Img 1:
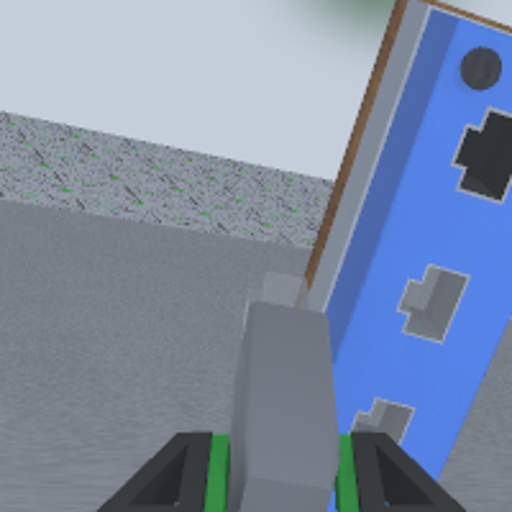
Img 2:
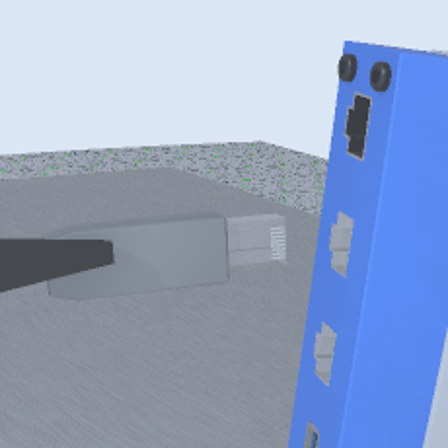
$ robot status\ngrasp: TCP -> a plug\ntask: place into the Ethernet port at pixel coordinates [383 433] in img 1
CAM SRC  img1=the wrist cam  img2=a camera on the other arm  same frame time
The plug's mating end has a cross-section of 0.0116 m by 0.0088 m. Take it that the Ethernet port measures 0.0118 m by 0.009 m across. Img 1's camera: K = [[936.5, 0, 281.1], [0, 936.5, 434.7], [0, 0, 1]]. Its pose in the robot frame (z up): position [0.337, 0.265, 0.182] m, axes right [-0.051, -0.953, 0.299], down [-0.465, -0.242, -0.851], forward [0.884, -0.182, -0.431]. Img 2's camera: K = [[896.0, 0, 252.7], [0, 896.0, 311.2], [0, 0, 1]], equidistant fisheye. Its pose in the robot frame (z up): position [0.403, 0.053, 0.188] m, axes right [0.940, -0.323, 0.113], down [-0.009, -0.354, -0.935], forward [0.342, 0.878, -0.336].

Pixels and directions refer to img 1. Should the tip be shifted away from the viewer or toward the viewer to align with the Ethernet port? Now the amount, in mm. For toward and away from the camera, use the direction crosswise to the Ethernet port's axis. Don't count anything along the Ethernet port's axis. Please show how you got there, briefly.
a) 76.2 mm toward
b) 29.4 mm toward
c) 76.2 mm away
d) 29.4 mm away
Img 1: tip at (279, 306), Ethernet port at (383, 433)
Img 2: tip at (282, 239), Ethernet port at (325, 354)
Let g be the gap along the axis, d the offset away from img 1's camera, and s the offset to the right in img 1
s ≈ -11.9 mm
In img 1 it looks -24.7 mm out along the axis: 0.49 g + 0.87 d + 0.06 s = -24.7
In img 2 it looks 9.3 mm out along the axis: 0.91 g - 0.05 d - 0.41 s = 9.3
Solving: g = 3.2 mm, d = -29.4 mm
Answer: d
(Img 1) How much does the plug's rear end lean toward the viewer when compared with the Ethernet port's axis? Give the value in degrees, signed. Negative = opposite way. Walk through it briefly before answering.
Tip at (279, 306)
50 mm back along its center line: (279, 495)
If it were straight, that would be at (301, 454)
The difference has a component of 36.3 px away from the viewer
At about 7.39 px/mm, that's 36.3 / 7.39 = 4.9 mm
Its rear end leans asin(4.9 / 50) = 6° that way, so its tip points toward the viewer
Answer: -6
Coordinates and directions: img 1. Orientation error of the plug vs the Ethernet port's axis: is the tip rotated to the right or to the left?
right
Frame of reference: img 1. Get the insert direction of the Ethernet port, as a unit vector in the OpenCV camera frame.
[-0.05, -0.47, 0.88]
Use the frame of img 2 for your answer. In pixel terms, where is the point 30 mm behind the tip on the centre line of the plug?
(158, 252)
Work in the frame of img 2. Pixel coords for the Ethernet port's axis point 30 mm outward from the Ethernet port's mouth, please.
(194, 357)
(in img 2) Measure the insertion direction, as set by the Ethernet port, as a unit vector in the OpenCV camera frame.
[0.94, -0.01, 0.34]
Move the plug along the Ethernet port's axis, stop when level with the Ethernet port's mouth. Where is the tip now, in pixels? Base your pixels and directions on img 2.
(294, 239)
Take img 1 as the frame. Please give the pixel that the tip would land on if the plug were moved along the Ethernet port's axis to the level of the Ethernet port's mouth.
(279, 299)
